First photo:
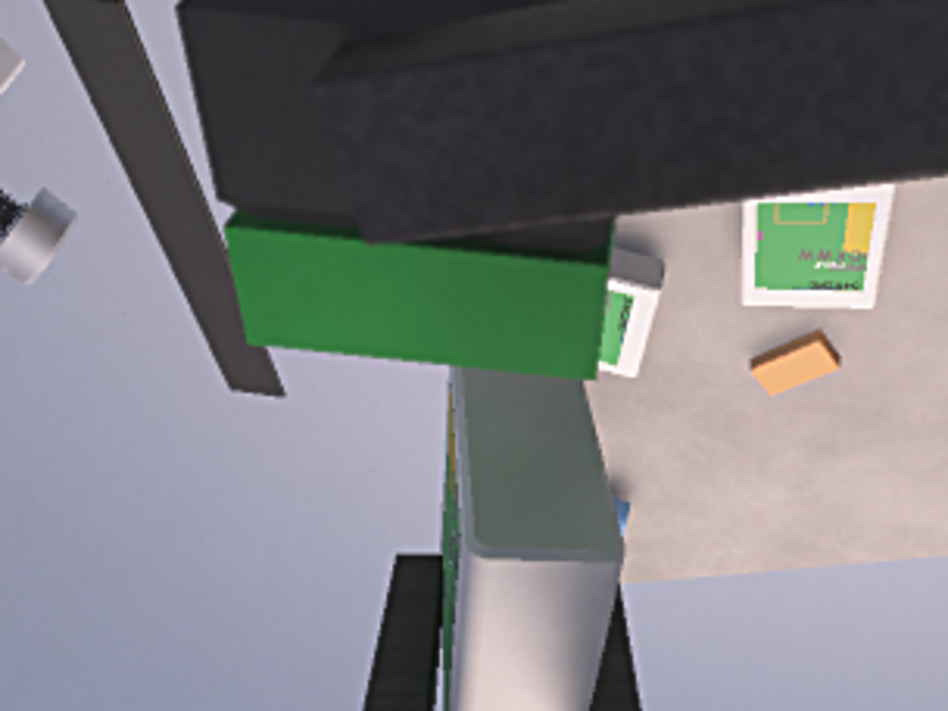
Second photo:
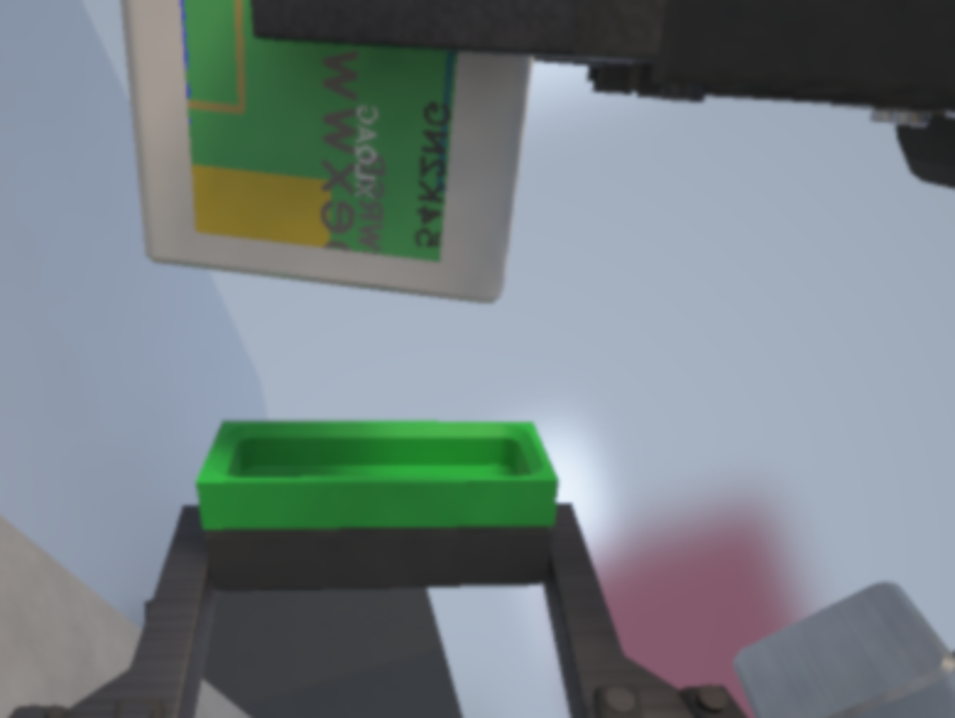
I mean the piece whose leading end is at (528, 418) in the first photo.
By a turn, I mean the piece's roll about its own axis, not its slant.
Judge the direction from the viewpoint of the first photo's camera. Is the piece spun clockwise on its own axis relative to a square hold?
no
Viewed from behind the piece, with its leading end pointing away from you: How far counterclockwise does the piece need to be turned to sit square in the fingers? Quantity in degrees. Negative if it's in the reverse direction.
+4.9
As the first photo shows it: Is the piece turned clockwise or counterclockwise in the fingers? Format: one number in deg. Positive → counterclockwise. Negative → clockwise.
+4.9
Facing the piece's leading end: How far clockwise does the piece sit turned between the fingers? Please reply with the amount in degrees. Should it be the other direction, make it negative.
-4.9
